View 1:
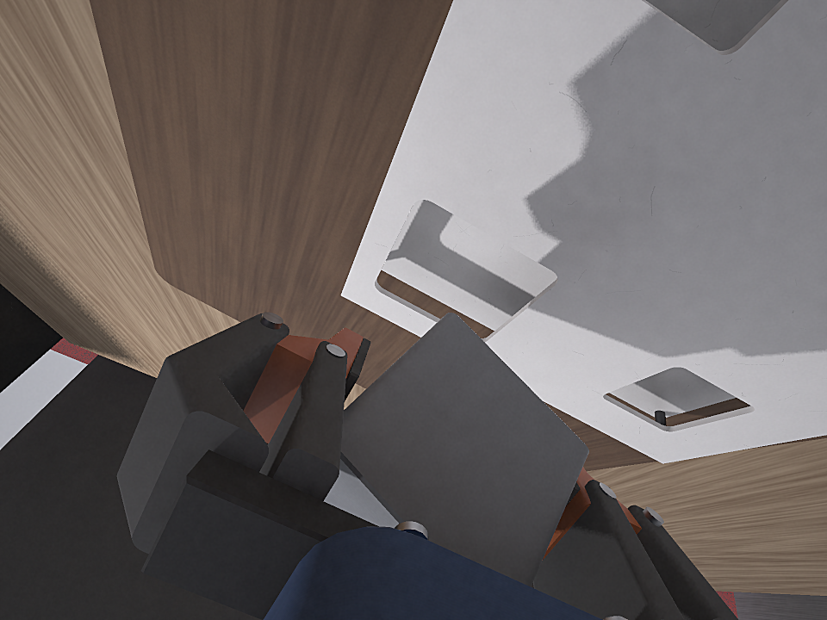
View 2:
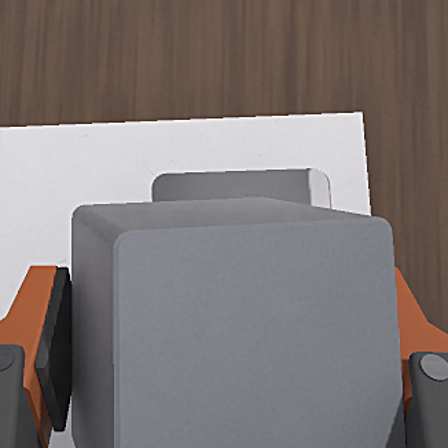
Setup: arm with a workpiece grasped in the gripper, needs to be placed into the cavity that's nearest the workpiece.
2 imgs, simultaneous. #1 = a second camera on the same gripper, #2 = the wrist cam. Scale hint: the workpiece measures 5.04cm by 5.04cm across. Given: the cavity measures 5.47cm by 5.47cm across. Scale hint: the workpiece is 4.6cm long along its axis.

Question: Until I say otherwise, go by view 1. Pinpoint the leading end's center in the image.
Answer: (472, 404)

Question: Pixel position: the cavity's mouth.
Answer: (455, 283)

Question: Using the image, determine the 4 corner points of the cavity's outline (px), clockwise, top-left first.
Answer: (418, 194), (564, 277), (481, 345), (371, 288)

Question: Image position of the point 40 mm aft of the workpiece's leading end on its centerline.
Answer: (388, 514)

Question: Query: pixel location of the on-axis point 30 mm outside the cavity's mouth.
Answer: (432, 346)

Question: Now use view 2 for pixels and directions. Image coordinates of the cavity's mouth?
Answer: (243, 262)

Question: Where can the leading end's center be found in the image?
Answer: (179, 311)

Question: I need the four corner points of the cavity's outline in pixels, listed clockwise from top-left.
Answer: (150, 173), (328, 167), (343, 357), (157, 358)

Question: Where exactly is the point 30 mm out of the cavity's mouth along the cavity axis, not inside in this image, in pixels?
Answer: (251, 286)

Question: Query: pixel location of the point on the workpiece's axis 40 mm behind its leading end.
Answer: (254, 374)

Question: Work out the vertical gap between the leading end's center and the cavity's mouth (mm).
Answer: 43.2 mm

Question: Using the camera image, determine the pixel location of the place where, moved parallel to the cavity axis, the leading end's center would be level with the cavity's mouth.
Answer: (185, 270)

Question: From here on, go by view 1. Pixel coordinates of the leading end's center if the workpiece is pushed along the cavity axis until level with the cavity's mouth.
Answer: (498, 302)

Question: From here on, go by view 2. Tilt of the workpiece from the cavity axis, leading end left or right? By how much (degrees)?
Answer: left, 21°

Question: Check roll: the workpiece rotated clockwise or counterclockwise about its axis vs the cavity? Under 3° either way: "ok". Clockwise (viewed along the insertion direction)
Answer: ok

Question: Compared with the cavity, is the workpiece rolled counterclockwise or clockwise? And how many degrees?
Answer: clockwise, 1°

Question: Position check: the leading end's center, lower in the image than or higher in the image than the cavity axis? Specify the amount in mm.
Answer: lower, 2.8 mm

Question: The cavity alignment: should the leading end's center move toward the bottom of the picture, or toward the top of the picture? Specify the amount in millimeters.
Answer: up, 2.8 mm

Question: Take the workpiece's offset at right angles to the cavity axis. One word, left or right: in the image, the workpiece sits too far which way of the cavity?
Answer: left

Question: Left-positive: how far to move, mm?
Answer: -17.7 mm

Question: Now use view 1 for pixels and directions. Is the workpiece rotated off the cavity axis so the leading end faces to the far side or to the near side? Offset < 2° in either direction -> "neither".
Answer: far side

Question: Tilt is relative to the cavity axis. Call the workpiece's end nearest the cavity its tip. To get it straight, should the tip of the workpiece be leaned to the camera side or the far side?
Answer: Lean it 7° to the camera side.

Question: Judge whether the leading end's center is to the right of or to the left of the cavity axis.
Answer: right
